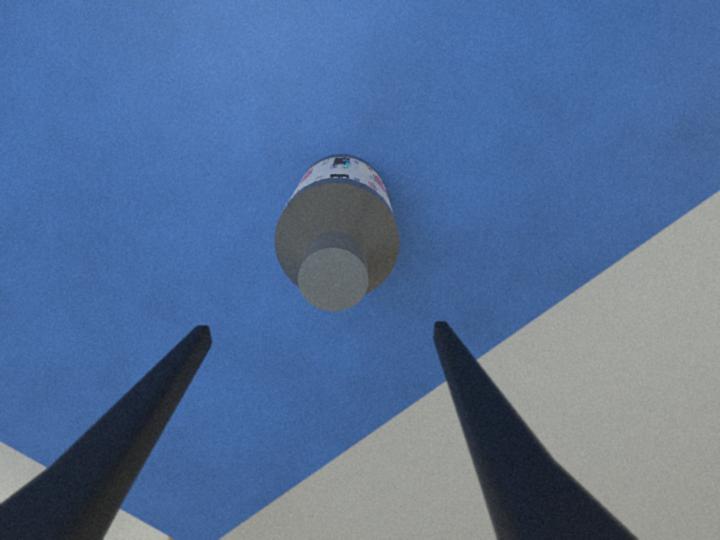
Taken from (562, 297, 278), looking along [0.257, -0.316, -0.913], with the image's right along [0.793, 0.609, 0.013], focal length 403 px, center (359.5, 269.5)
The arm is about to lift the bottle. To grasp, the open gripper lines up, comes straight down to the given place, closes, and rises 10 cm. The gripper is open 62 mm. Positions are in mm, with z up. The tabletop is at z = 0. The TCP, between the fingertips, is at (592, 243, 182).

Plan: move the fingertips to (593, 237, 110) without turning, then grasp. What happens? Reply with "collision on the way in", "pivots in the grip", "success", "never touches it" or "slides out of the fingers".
success

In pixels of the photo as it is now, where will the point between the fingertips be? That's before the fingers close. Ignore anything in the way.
(327, 253)

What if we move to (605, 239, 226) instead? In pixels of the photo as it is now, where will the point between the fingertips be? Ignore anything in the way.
(351, 509)

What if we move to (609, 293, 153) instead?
(466, 200)

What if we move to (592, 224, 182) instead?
(286, 375)
